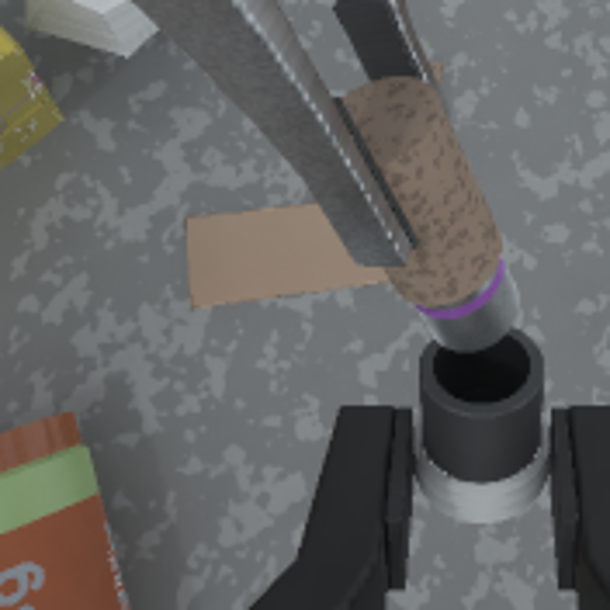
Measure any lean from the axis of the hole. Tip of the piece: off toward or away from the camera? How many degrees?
Away, 9°
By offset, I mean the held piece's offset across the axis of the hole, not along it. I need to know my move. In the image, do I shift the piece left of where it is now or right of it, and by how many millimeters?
Right of it, 1 mm
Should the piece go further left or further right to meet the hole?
right
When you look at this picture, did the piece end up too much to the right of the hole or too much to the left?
left
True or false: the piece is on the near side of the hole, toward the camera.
False
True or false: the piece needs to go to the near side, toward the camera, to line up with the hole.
True
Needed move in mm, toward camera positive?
3 mm
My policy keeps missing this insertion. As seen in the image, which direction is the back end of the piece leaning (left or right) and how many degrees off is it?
Left, 18 degrees
